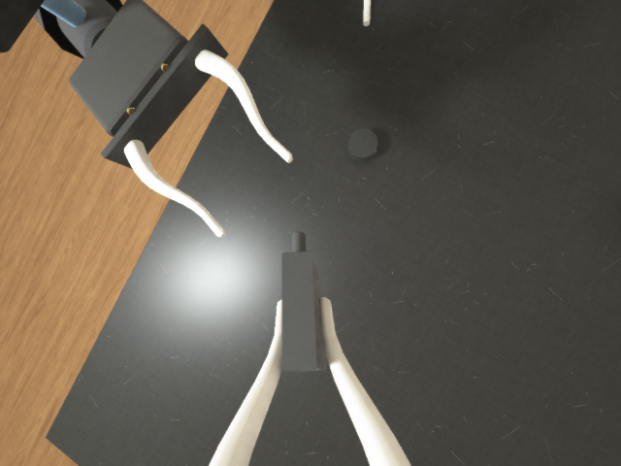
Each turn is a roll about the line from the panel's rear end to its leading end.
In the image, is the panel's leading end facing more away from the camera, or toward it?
away
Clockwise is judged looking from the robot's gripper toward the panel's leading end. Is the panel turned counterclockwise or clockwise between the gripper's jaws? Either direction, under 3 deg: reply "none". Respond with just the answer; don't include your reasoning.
counterclockwise
